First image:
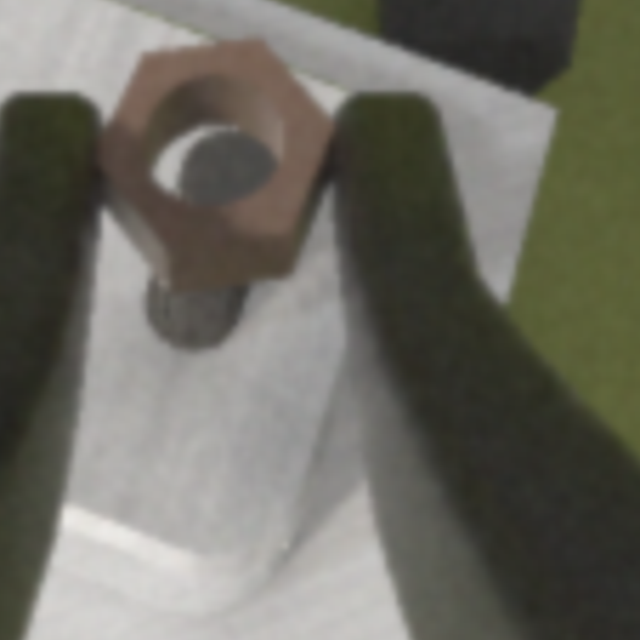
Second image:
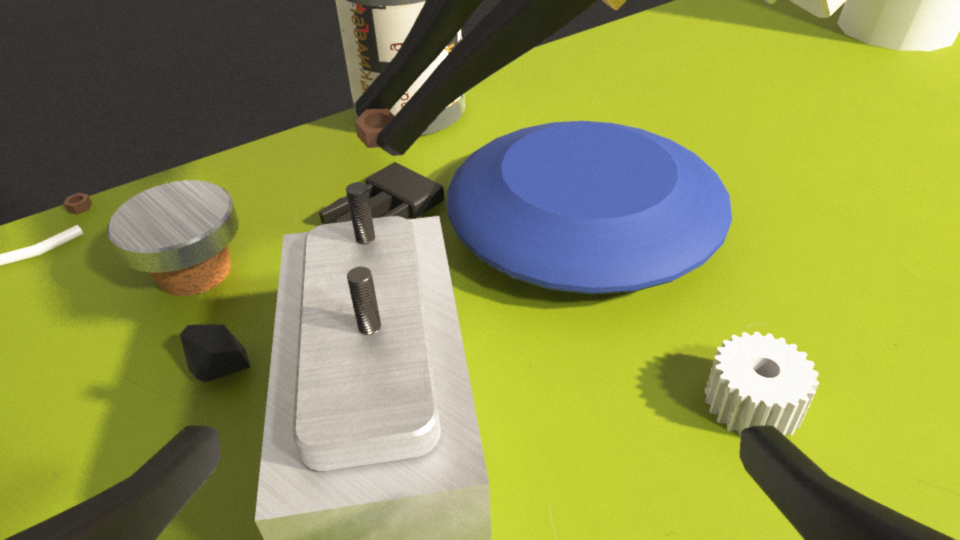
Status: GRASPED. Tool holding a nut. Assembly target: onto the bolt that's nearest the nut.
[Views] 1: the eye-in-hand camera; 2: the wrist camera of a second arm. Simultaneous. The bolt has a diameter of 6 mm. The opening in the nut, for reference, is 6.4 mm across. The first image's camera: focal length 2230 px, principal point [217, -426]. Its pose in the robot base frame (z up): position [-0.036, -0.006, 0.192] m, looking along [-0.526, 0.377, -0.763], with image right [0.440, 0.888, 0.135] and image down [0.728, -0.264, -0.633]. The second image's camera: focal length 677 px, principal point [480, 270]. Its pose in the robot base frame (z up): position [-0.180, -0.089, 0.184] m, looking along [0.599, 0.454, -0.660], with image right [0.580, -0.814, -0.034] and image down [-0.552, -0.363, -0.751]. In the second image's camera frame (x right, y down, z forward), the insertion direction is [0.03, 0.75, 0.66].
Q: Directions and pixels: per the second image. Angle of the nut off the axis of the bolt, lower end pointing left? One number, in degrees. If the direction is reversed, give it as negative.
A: 2
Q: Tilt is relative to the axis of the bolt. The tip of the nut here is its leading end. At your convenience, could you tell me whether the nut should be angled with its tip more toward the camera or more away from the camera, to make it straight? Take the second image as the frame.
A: Toward
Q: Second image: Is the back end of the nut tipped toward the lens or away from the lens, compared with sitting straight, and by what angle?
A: Toward the lens, 10°
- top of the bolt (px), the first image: [233, 178]
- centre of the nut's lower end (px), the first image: [218, 189]
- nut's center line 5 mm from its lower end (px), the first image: [214, 140]
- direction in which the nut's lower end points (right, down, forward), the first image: [0.03, 0.65, 0.76]
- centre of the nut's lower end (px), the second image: [378, 136]
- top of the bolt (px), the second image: [356, 187]
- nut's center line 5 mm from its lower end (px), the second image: [376, 120]
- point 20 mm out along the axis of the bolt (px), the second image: [344, 122]
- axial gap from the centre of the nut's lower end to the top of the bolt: 15.2 mm
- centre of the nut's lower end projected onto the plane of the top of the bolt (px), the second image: [385, 184]
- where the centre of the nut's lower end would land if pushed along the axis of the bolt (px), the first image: [178, 314]
